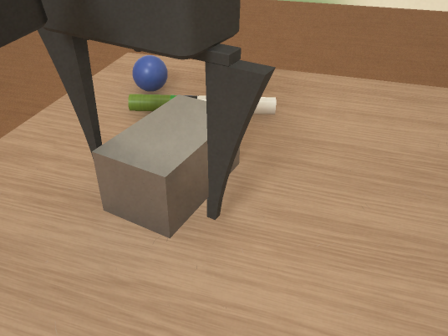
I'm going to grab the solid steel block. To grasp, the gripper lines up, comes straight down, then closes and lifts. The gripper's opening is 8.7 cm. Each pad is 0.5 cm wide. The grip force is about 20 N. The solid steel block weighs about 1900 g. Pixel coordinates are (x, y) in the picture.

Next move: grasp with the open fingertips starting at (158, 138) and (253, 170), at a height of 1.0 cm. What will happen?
It swings in the fingers, since they grip too far from its center of mass.
